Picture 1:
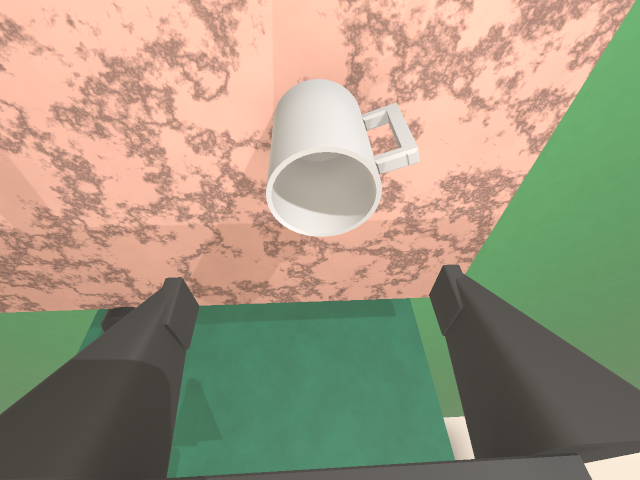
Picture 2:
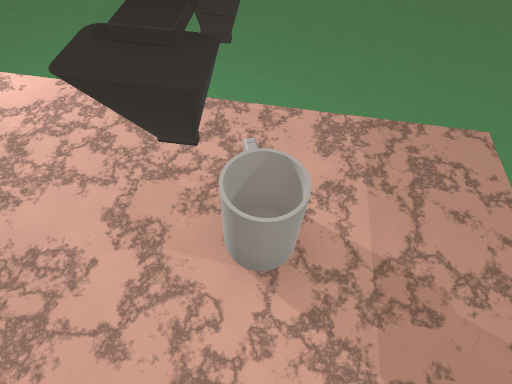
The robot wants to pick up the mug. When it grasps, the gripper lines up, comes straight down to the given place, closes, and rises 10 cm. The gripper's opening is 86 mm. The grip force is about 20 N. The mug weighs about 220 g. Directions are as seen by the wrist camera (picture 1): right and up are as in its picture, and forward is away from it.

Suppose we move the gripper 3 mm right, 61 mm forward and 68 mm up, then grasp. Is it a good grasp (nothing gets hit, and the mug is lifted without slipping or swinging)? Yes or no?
No
